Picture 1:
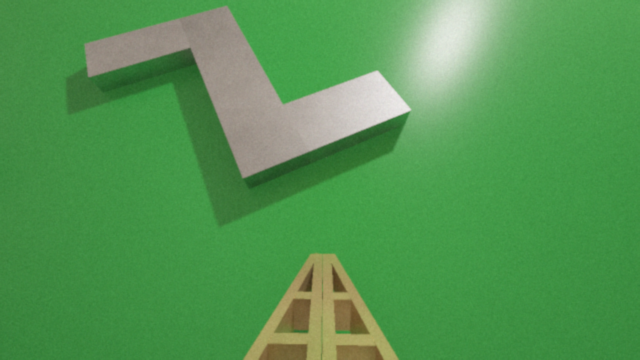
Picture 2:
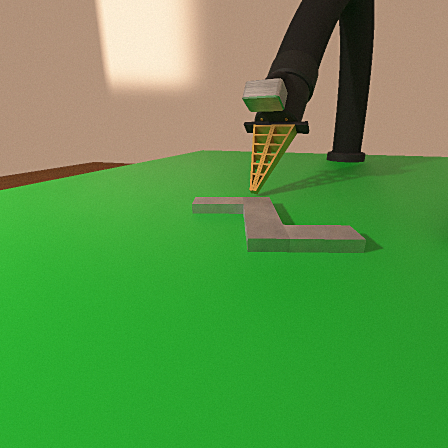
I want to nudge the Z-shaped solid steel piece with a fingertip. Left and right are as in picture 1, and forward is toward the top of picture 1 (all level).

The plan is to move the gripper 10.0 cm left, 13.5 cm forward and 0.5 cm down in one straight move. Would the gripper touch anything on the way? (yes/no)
yes
